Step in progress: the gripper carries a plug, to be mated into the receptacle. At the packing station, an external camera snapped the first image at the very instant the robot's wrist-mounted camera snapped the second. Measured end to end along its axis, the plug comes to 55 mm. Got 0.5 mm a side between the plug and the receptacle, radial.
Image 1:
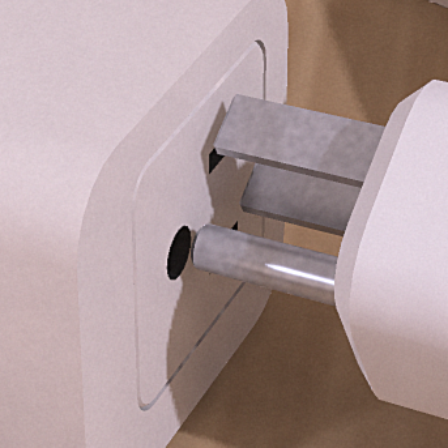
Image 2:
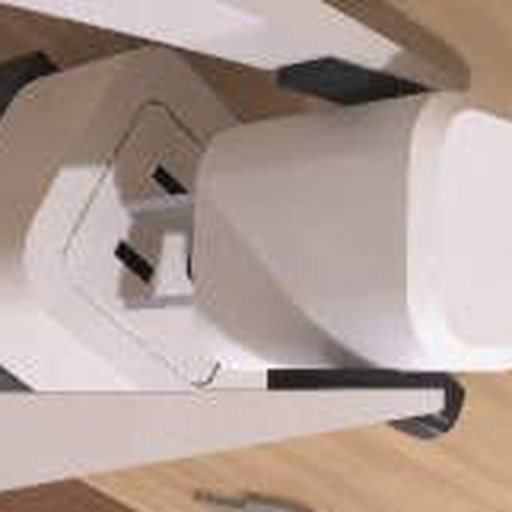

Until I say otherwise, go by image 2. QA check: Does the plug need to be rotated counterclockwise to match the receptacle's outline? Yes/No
No
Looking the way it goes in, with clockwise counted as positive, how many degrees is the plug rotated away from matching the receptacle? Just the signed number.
-30
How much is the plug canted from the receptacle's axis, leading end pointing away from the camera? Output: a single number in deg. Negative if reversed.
0
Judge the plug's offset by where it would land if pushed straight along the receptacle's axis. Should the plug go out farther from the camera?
Yes
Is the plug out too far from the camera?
No
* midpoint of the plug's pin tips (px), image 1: (219, 195)
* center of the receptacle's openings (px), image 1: (203, 223)
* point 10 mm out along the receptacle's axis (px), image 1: (294, 246)
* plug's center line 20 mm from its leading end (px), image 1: (408, 242)
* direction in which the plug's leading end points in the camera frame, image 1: [-0.85, -0.21, 0.49]
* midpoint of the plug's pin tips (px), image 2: (169, 261)
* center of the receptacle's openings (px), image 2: (175, 244)
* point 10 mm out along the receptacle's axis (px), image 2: (223, 239)
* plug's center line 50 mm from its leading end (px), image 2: (461, 235)
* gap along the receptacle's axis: 1.4 mm
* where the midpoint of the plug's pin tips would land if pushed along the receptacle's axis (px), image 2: (162, 261)
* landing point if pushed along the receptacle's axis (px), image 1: (206, 192)
